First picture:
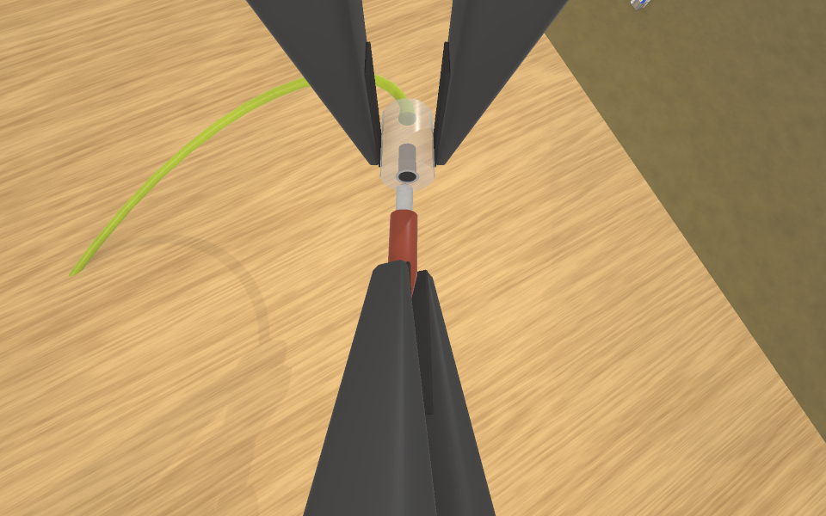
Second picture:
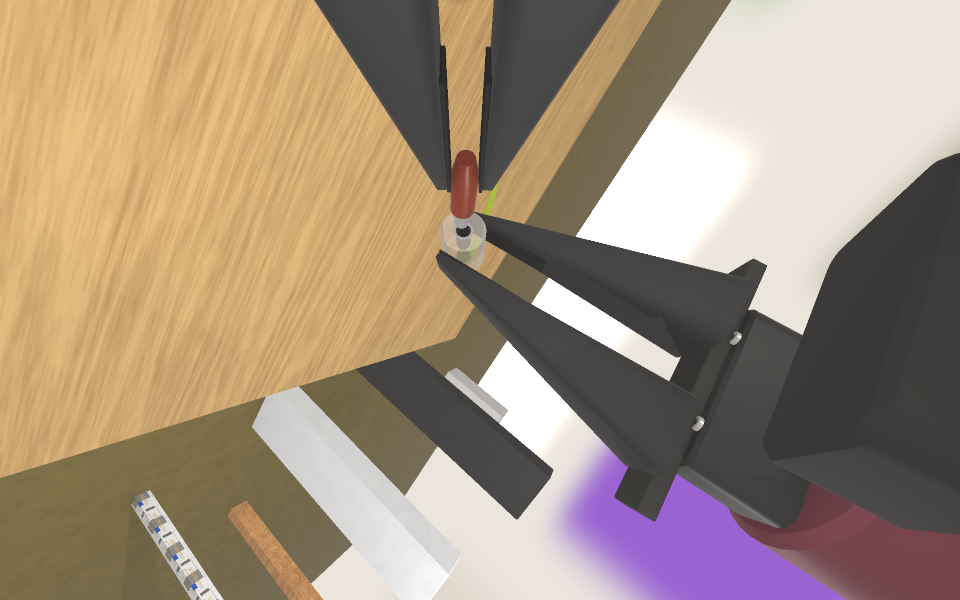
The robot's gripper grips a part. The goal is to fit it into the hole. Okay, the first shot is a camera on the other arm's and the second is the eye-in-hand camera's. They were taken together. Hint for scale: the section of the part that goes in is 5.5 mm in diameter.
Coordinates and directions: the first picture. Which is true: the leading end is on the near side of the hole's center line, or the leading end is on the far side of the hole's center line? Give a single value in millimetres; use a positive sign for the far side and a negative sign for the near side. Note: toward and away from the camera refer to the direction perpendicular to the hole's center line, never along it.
1.5

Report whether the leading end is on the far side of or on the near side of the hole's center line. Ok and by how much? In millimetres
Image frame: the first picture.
1.5 mm to the far side

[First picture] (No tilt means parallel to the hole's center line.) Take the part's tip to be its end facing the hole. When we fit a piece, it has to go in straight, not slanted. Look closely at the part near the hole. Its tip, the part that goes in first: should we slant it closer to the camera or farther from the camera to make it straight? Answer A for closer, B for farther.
A

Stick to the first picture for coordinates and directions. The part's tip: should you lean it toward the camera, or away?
toward
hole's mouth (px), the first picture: [407, 176]
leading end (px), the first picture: [404, 186]
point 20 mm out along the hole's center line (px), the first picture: [407, 232]
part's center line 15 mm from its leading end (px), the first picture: [403, 227]
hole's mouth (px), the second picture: [463, 230]
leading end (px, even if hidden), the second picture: [461, 223]
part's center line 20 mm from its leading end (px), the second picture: [463, 193]
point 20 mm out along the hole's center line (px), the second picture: [463, 202]
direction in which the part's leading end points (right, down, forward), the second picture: [-0.07, 0.29, 0.95]
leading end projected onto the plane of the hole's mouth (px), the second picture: [461, 226]
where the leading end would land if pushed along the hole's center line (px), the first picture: [404, 179]

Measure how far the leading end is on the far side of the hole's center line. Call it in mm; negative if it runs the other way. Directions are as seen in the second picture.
1.6

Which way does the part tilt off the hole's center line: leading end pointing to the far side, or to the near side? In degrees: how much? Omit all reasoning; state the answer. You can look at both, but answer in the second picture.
0°
